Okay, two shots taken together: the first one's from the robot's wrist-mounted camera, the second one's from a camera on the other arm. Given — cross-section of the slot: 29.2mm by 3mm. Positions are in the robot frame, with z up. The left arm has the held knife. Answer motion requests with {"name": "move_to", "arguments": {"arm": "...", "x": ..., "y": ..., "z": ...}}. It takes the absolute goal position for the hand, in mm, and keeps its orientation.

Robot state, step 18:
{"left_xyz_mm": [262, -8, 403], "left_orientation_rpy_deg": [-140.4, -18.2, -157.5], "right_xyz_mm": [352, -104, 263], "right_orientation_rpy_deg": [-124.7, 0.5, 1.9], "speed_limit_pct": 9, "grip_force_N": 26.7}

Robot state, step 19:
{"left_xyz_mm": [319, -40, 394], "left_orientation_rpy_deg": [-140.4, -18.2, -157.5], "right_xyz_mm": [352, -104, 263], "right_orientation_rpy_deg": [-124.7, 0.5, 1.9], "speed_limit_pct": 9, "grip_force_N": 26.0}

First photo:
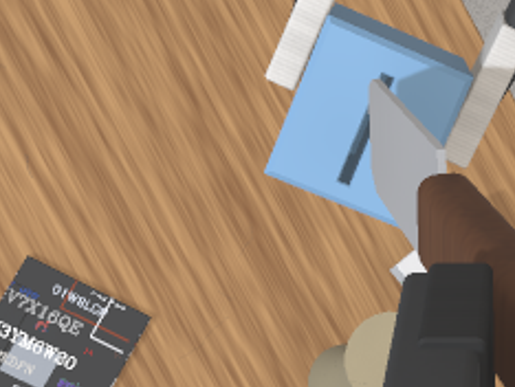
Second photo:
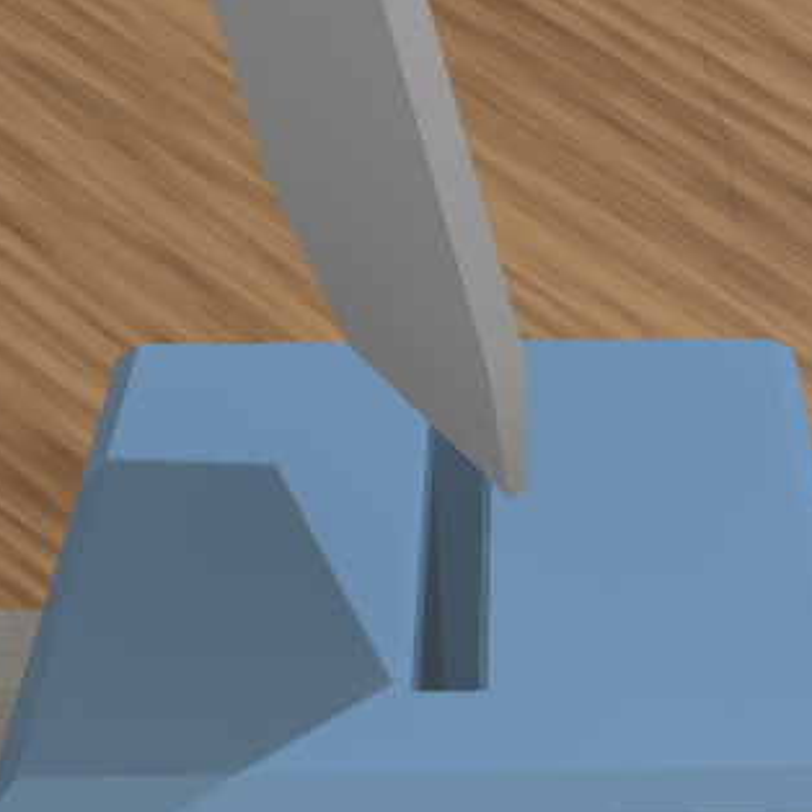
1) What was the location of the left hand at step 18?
[262, -8, 403]

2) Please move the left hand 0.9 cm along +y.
{"name": "move_to", "arguments": {"arm": "left", "x": 319, "y": -31, "z": 394}}
